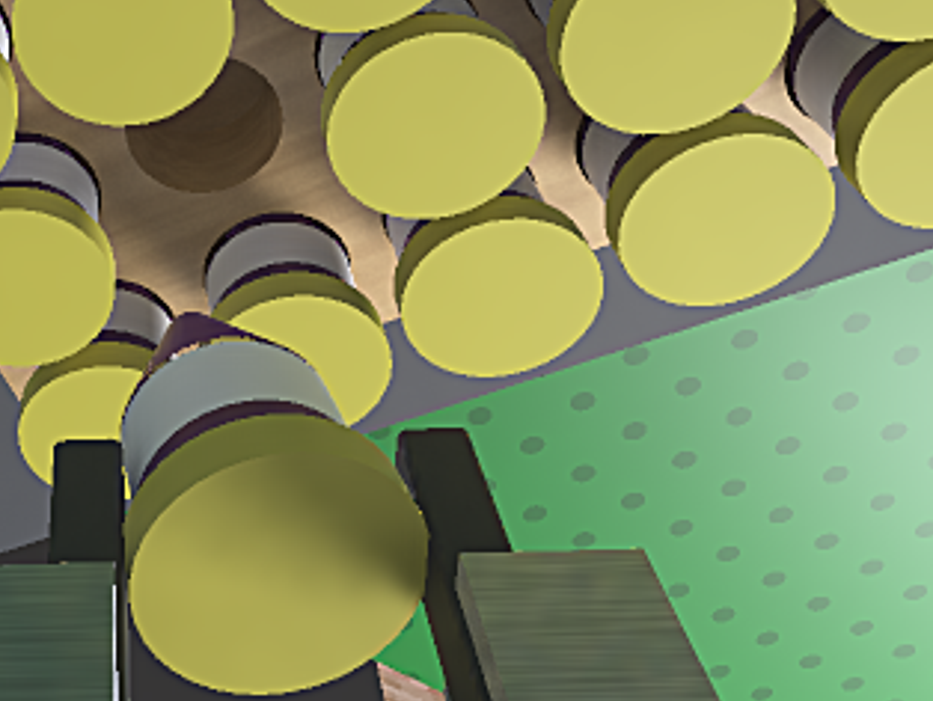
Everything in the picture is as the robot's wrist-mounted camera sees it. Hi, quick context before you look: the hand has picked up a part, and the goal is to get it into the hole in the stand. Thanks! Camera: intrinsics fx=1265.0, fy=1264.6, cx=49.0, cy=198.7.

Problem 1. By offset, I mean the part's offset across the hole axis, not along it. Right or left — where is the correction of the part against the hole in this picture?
Right
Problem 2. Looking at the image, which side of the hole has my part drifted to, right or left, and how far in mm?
Left, 6.4 mm
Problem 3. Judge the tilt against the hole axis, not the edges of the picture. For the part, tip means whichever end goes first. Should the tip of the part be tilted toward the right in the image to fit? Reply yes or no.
yes
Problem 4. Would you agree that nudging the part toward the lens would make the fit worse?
No
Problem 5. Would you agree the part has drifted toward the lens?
No
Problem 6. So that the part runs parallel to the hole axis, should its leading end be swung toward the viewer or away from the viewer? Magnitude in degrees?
7 degrees toward
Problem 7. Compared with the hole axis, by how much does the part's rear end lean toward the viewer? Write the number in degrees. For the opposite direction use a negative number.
7
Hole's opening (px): x=203, y=126
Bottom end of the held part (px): x=190, y=332
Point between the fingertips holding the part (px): x=256, y=461
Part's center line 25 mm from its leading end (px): x=224, y=425
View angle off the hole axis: 29 degrees
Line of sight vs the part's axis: 32 degrees
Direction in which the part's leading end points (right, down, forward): [-0.08, -0.41, 0.91]
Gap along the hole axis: 59.4 mm
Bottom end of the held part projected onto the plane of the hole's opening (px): x=171, y=140
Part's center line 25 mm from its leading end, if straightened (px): x=201, y=446
